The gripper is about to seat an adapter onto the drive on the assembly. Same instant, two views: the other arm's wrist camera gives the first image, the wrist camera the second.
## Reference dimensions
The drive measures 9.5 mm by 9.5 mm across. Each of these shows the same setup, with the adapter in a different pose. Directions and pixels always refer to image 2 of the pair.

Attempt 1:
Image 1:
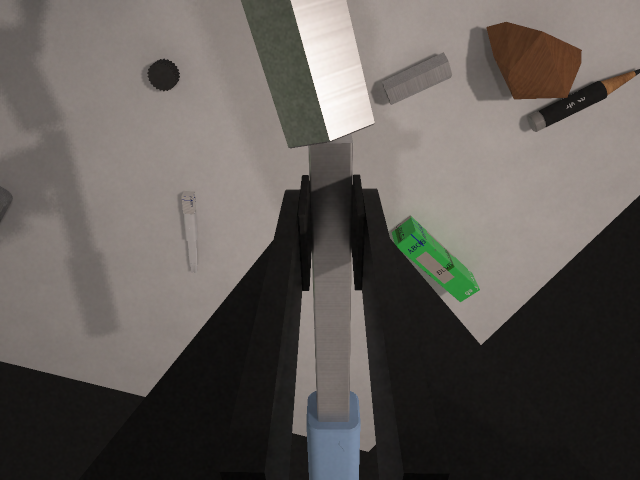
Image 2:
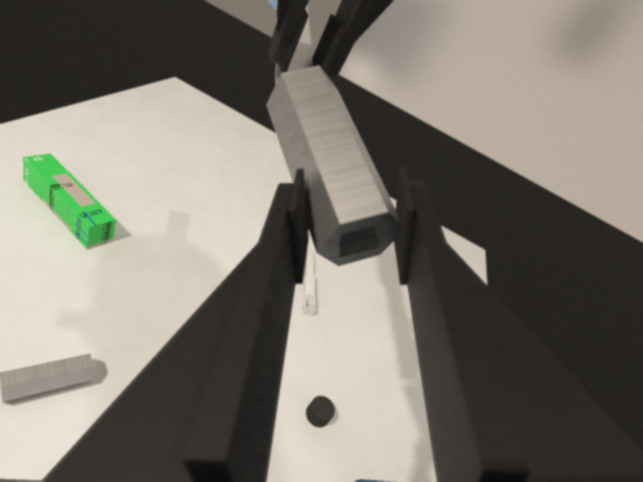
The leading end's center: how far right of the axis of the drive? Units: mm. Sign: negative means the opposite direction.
+2.0
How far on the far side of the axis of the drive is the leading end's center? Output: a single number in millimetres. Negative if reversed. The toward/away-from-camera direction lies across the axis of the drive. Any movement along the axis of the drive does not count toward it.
-4.7

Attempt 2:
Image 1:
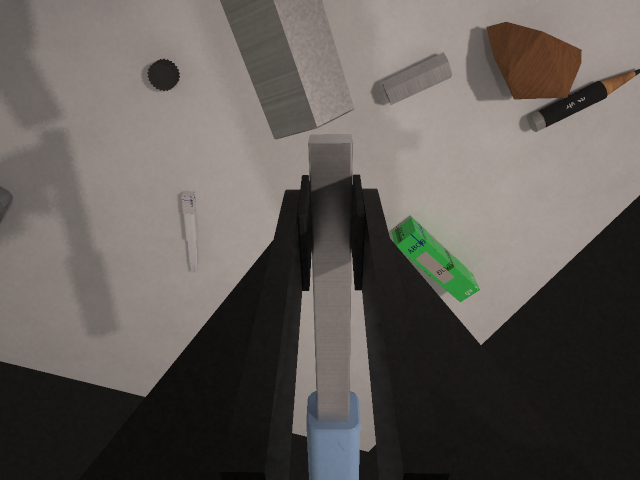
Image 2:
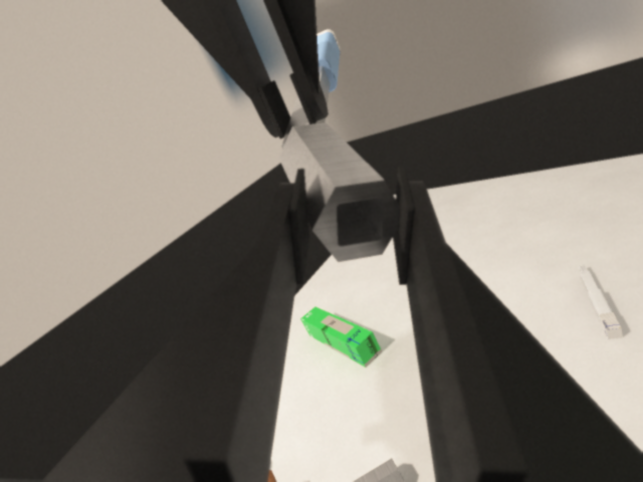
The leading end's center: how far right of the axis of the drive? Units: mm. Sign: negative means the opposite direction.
+3.1
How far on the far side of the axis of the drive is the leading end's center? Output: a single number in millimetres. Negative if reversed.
-2.4

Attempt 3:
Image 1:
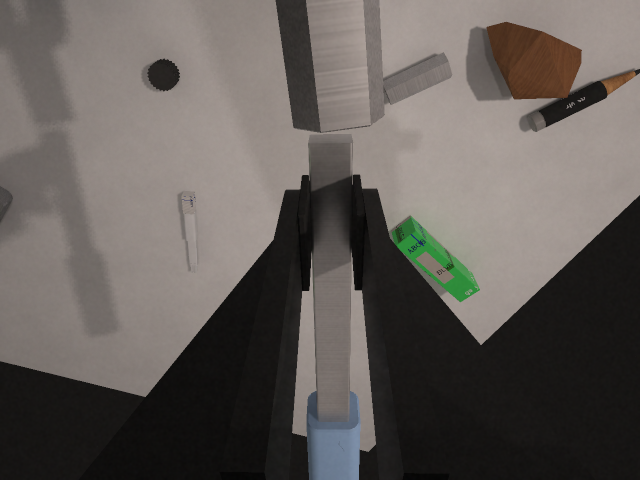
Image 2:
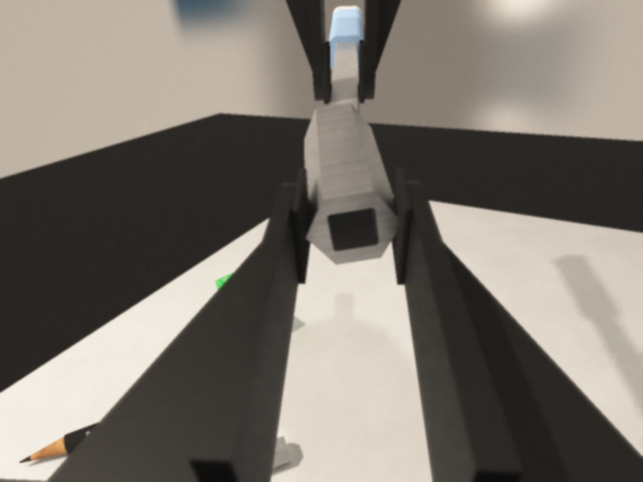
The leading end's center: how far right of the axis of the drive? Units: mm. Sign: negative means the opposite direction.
-1.9
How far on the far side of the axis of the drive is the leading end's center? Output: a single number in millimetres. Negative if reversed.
+1.0
